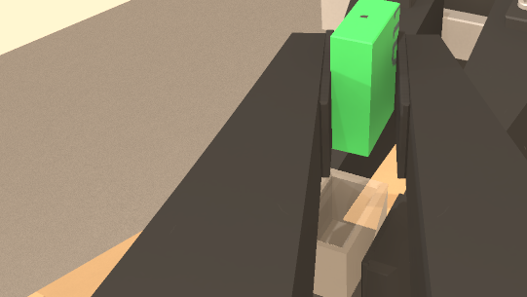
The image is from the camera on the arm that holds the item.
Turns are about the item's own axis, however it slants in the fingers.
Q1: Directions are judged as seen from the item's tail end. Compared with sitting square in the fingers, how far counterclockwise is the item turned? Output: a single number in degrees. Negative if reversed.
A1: -18.3
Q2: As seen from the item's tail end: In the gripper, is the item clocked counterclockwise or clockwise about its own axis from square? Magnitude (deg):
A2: Clockwise, 18.3 degrees
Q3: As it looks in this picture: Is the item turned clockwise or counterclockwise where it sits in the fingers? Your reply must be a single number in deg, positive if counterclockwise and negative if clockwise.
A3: -18.3
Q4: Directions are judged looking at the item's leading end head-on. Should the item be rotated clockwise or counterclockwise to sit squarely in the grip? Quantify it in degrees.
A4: Clockwise, 18.3 degrees
